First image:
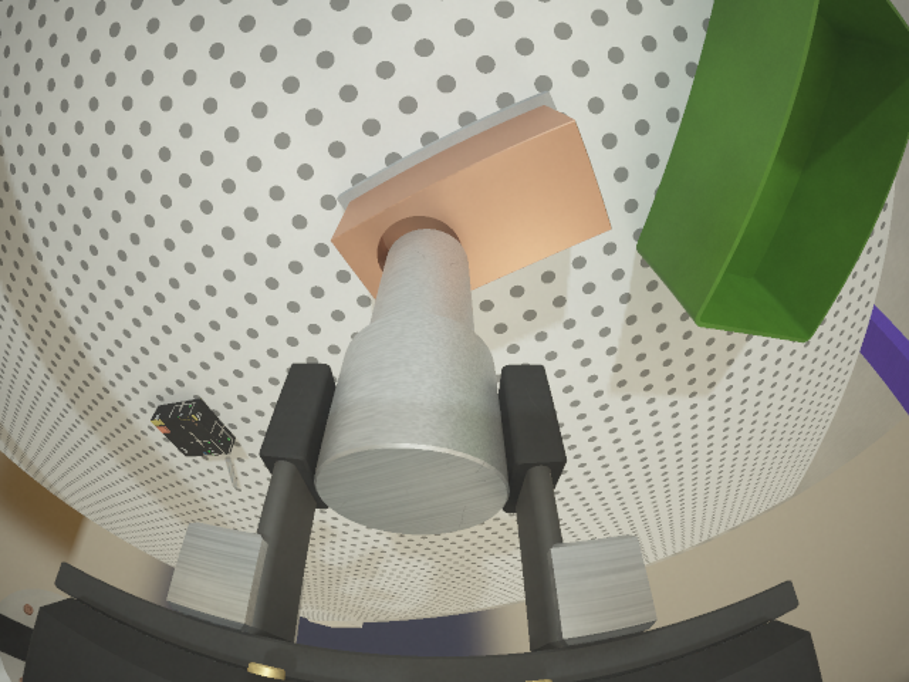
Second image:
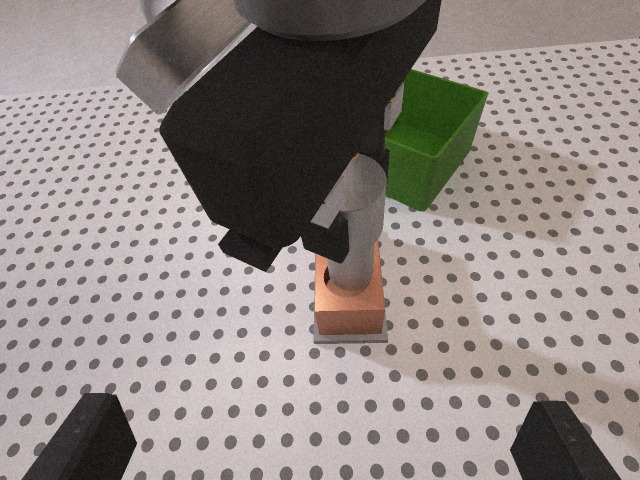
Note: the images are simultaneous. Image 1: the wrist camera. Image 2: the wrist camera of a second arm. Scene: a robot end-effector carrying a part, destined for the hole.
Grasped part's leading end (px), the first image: (427, 266)
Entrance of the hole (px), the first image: (419, 255)
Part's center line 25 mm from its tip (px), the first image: (423, 308)
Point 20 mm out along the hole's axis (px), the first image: (418, 285)
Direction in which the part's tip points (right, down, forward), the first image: [-0.02, -0.63, 0.78]
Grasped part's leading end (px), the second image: (351, 270)
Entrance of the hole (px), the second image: (346, 276)
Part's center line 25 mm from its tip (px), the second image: (349, 250)
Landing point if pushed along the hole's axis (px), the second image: (351, 274)
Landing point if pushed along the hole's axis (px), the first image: (427, 260)
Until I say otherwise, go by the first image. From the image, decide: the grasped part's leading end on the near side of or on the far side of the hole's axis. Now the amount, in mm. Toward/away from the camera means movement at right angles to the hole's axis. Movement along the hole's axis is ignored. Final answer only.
1.7 mm to the far side
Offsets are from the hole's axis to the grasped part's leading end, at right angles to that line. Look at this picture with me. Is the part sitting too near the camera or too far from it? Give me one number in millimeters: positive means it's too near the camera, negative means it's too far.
-1.7 mm
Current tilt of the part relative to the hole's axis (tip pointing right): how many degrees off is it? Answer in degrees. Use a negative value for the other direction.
2
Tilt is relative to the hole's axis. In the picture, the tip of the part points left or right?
right
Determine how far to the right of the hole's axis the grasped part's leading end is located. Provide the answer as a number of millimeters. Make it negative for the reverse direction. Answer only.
2.7
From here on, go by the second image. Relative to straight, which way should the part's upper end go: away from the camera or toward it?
Its upper end should go away from the camera.
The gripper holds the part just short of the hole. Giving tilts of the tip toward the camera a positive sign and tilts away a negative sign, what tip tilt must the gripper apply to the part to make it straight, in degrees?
+2°
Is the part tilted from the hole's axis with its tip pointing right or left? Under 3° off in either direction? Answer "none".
none
